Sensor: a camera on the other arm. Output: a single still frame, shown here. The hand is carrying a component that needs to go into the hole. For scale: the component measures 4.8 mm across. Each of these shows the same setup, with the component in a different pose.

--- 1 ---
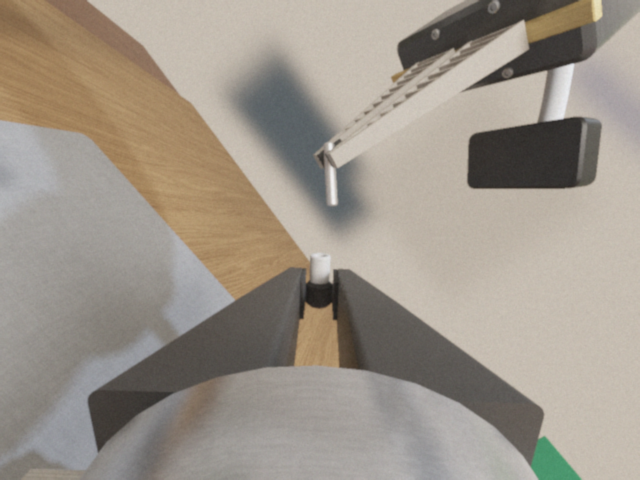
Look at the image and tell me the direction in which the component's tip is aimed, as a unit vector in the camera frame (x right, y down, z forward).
[0.06, 1.00, 0.06]

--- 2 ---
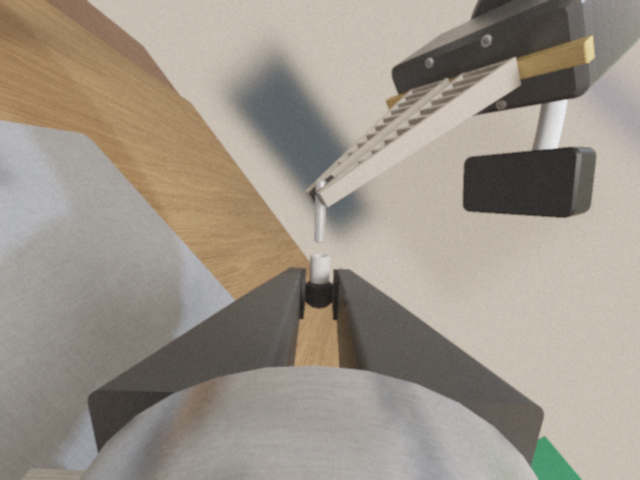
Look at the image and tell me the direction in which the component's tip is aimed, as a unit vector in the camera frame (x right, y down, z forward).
[-0.03, 0.98, 0.20]

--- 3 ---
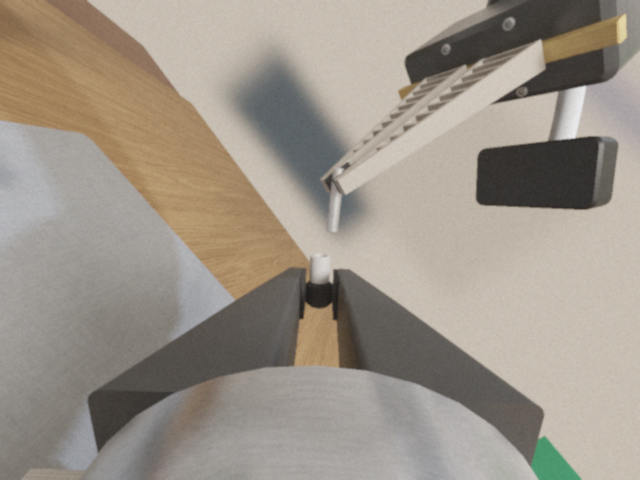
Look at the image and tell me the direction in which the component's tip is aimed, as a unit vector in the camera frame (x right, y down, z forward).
[-0.10, 0.96, 0.24]

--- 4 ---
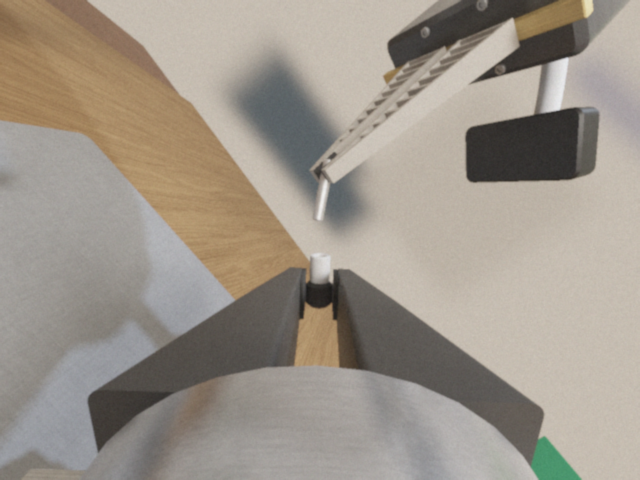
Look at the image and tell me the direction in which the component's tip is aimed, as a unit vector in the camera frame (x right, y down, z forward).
[-0.19, 0.98, 0.06]

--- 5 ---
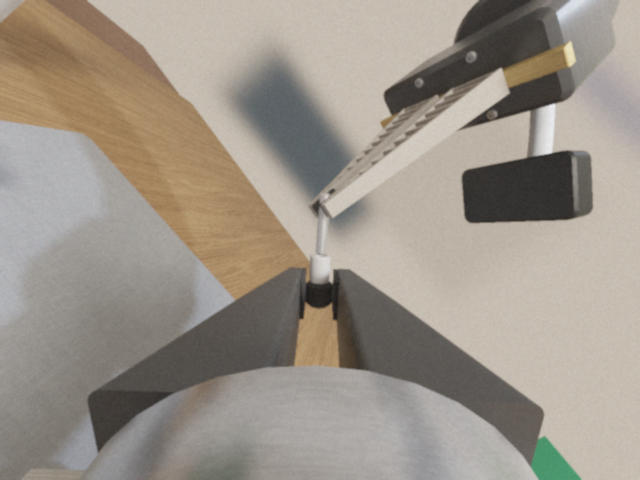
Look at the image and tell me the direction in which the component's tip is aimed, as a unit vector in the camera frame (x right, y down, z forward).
[-0.08, 0.98, 0.20]

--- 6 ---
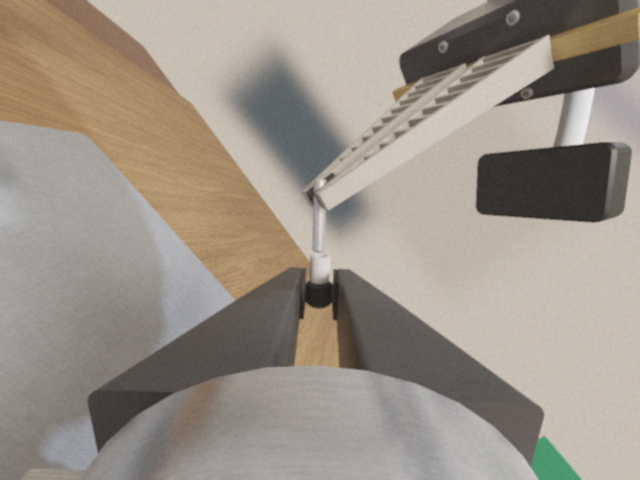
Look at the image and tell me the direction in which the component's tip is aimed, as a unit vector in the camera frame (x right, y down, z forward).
[-0.03, 0.98, 0.20]

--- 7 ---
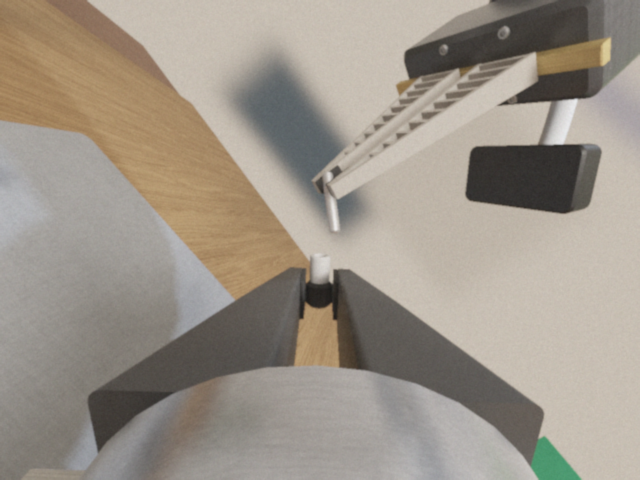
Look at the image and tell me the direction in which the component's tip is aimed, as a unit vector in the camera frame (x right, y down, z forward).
[0.12, 0.98, -0.14]
